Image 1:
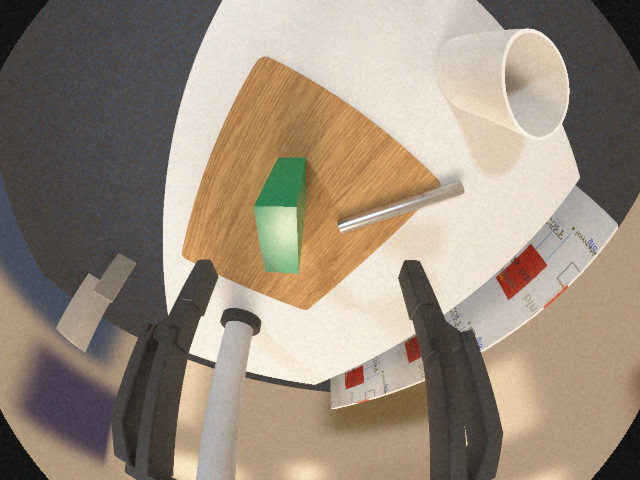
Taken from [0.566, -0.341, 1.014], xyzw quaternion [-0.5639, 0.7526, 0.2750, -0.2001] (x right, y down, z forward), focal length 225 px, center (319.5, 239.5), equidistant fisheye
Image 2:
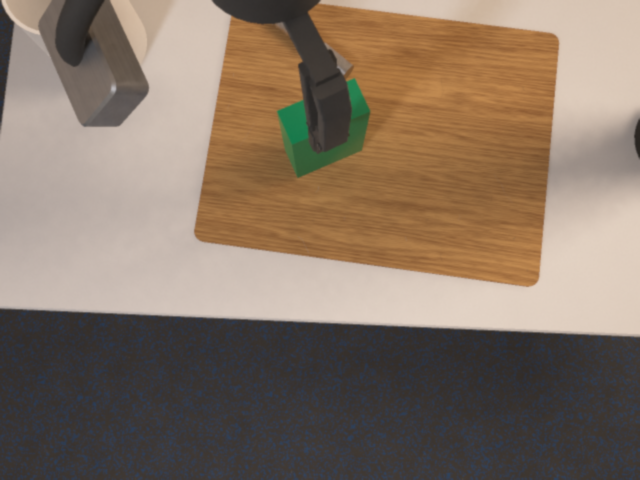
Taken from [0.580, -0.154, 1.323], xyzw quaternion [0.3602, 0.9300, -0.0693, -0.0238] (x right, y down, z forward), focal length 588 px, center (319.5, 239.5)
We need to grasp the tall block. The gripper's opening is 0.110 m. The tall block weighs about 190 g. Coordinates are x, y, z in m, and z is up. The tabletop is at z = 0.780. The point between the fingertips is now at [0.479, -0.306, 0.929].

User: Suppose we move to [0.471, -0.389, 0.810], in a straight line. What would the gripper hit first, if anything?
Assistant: The tall block

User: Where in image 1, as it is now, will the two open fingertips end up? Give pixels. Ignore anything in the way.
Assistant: [341, 165] and [443, 171]

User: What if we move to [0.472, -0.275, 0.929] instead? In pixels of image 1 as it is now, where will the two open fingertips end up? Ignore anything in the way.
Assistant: [188, 282] and [351, 287]

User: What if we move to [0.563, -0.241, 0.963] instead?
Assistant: [53, 222] and [188, 205]

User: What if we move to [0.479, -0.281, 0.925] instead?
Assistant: [190, 269] and [358, 273]

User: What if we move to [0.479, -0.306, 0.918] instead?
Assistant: [220, 255] and [396, 255]
